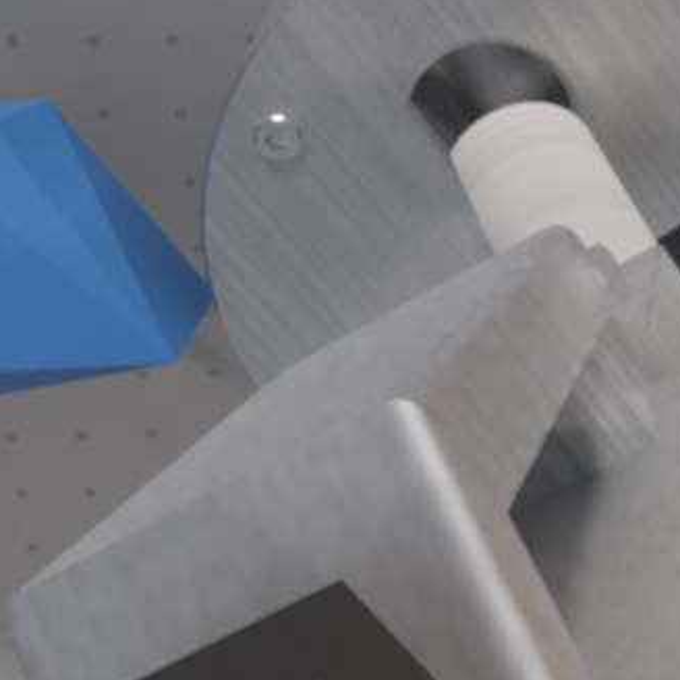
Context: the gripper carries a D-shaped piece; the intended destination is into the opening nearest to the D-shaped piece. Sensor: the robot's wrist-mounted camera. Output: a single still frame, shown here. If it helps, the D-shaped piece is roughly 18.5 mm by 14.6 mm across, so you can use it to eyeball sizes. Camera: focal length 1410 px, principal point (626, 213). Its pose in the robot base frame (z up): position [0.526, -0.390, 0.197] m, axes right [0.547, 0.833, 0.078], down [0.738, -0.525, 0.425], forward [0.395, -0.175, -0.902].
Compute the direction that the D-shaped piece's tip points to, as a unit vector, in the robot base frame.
[-0.31, -0.12, -0.94]

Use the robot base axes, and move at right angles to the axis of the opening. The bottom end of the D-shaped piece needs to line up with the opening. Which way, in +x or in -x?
-x

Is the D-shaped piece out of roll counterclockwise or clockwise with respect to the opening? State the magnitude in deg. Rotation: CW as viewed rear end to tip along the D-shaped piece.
2 deg clockwise

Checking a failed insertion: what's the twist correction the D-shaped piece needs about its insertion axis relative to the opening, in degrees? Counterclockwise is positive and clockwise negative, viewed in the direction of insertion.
2°

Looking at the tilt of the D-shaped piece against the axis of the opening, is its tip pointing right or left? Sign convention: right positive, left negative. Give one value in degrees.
-16

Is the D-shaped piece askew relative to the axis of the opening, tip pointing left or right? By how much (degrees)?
16 deg left

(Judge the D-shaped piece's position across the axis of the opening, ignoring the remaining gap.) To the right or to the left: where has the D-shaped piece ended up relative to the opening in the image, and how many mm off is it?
To the right, 3 mm

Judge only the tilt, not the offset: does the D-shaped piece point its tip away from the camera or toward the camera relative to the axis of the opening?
Toward

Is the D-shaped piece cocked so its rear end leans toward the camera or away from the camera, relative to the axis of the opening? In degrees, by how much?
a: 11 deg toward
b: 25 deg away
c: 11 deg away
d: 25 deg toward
c

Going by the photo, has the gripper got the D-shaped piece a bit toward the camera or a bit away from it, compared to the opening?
A bit away from the camera, 2 mm.

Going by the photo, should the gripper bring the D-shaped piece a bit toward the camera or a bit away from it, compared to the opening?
A bit toward the camera, 2 mm.

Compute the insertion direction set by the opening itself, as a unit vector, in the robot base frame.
[0.00, 0.00, -1.00]

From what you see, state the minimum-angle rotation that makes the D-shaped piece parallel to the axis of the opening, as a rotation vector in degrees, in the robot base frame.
[7, -18, 0]
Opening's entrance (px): (489, 124)
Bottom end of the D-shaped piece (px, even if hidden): (518, 165)
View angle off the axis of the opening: 22 deg
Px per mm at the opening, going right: 8.2
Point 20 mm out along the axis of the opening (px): (488, 191)
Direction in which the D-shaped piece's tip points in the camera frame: [-0.34, -0.57, 0.75]
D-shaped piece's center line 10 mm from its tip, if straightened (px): (519, 200)
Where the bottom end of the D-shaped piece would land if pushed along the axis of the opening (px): (517, 142)
